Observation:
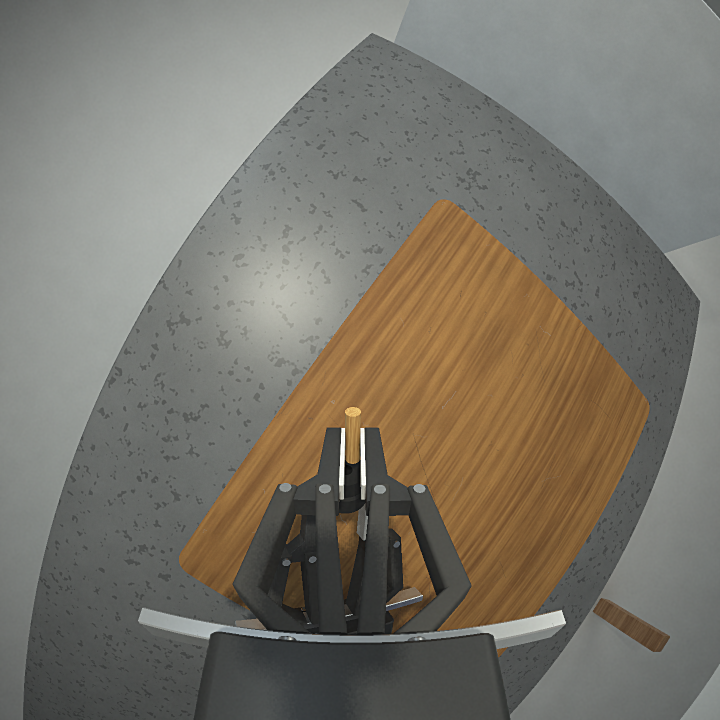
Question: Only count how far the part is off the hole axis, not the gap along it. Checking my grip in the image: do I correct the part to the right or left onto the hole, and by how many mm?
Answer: Left, 3.5 mm
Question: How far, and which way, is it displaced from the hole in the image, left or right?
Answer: 3.5 mm right
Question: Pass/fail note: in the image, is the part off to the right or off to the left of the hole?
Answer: Off to the right
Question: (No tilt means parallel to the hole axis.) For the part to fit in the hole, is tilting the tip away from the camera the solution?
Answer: Yes
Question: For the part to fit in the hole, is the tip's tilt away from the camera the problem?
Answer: No
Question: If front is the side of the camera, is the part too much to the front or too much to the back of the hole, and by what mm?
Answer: Too much to the front, 2.8 mm.
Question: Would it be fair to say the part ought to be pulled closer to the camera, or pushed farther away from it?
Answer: pushed
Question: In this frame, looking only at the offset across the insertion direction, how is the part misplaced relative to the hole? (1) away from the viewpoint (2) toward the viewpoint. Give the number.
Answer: 2
